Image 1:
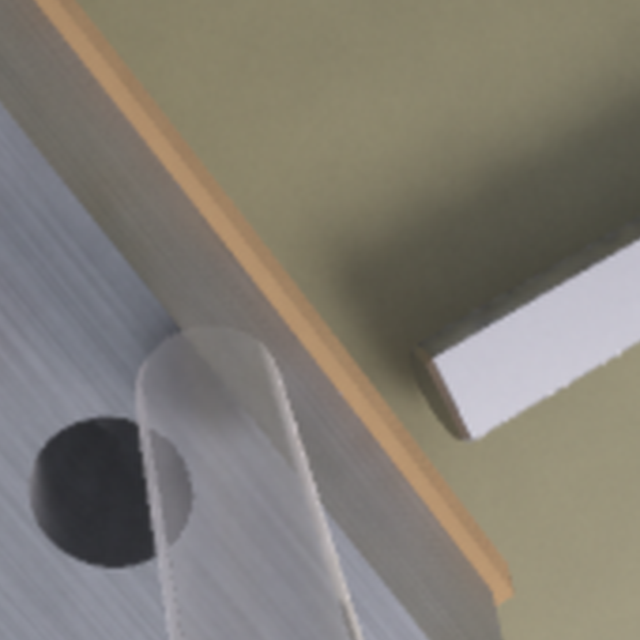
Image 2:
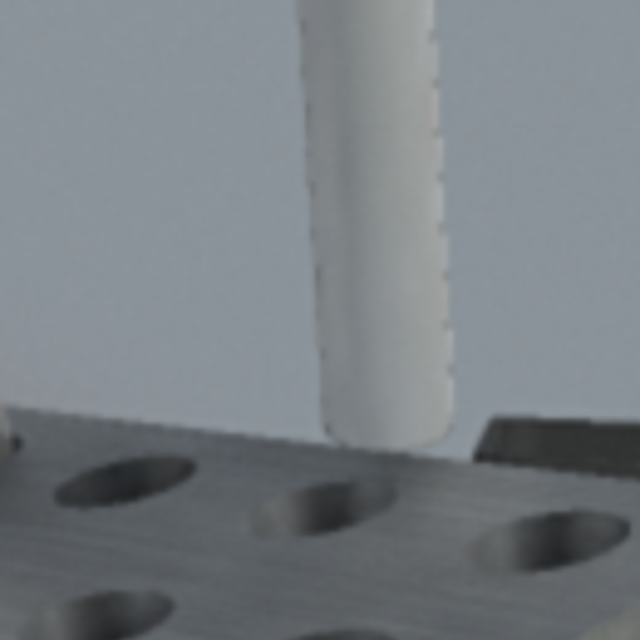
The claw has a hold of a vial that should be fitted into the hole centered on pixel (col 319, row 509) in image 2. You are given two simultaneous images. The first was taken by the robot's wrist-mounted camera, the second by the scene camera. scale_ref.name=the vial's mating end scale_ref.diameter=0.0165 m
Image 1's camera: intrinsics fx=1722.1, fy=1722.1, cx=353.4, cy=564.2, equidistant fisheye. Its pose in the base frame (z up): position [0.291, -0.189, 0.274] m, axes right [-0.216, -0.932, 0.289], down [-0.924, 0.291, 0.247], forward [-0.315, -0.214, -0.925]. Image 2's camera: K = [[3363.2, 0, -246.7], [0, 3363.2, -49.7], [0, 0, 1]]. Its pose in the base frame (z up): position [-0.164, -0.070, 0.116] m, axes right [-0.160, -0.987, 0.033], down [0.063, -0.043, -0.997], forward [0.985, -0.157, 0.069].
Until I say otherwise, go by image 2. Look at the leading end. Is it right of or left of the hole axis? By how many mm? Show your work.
Leading end at (388, 431), hole at (319, 509)
Gap along the axis ≈ 3.3 mm
Pushed straight in, it lands at (394, 455)
Its miss has a component of 85.7 px right
Scale that way ≈ 8.0 px/mm
Offset = 85.7 / 8.0 = 10.7 mm
Answer: 10.7 mm right

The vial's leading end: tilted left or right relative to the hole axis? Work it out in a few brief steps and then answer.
Leading end at (388, 431)
50 mm back along its center line: (367, 55)
If it were straight, that would be at (301, 56)
The difference has a component of 63.8 px right
At about 8.06 px/mm, that's 63.8 / 8.06 = 7.9 mm
Its rear end leans asin(7.9 / 50) = 9° that way, so its leading end points left
Answer: Left

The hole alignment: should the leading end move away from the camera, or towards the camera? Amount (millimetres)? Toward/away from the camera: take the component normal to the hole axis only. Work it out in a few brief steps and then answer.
Image 2: leading end at (388, 431), hole at (319, 509)
Image 1: leading end at (207, 388), hole at (110, 493)
Let g be the gap along the axis, d the offset away from image 2's camera, and s the offset to the right in image 2
s ≈ 10.7 mm
In image 2 it looks 7.8 mm out along the axis: 0.95 g + 0.31 d = 7.8
In image 1 it looks -14.2 mm out along the axis: 0.42 g - 0.89 d - 0.17 s = -14.2
Solving: g = 3.2 mm, d = 15.4 mm
Answer: 15.4 mm towards

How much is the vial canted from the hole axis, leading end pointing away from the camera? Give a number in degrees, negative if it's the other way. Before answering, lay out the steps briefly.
If it were straight, the vial would be seen about 73° from end-on
It's seen about 68° from end-on
Its rear end leans 73 - 68 = 5° towards the camera, so its leading end points away from the camera
Answer: 5
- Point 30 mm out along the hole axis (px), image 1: (80, 613)
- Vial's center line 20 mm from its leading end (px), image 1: (226, 474)
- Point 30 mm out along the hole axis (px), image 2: (264, 279)
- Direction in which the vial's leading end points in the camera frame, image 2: [0.09, 0.97, 0.22]
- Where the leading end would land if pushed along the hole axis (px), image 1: (208, 378)

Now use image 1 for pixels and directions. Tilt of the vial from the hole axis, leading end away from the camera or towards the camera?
Towards
